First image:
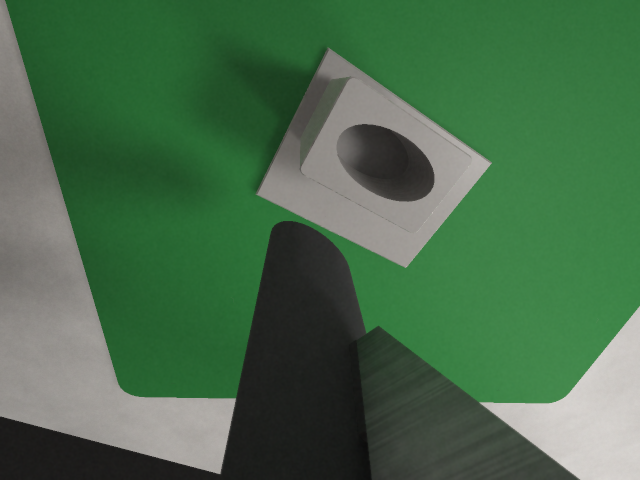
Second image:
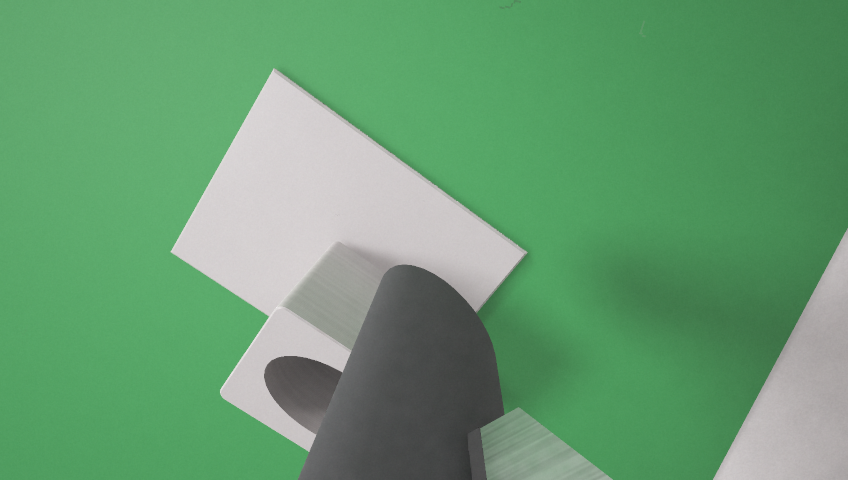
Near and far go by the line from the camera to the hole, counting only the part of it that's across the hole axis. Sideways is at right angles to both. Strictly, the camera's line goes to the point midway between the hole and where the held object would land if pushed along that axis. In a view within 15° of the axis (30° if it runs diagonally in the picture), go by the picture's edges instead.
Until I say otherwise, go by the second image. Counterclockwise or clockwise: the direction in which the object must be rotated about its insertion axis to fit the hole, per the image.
counterclockwise

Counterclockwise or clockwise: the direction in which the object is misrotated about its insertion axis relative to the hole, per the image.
clockwise

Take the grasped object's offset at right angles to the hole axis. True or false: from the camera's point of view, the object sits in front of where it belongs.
True

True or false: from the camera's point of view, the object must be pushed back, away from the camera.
True

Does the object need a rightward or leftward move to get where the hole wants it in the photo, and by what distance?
Leftward, 19.0 mm

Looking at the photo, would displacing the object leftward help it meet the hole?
Yes
